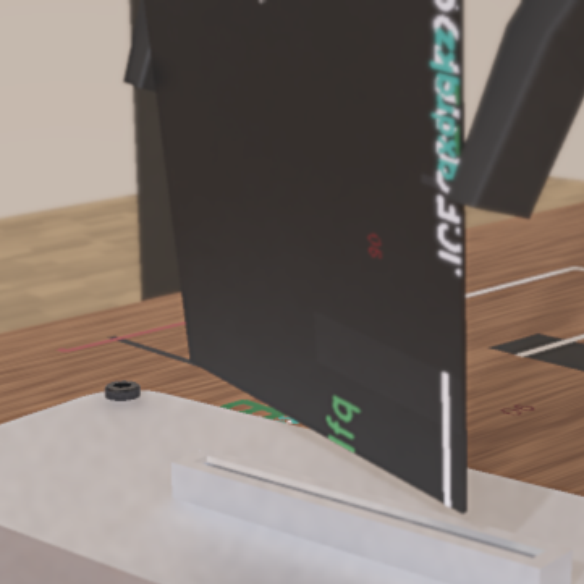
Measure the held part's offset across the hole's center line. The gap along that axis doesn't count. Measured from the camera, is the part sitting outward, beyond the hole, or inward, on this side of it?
Outward
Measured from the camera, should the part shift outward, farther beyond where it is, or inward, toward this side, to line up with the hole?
Inward
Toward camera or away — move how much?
2 mm toward the camera.
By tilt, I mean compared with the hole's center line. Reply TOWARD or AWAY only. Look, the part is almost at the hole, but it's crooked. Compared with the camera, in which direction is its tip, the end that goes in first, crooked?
AWAY
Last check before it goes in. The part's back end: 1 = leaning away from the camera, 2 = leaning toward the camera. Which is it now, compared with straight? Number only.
2
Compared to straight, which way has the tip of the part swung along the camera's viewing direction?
Away from the camera
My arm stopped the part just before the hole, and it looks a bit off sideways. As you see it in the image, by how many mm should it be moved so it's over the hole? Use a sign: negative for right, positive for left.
-5 mm
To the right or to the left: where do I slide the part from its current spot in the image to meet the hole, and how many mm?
To the right, 5 mm
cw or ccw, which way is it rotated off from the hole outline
cw
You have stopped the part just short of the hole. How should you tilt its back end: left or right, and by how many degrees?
Right, 3°
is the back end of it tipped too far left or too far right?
left
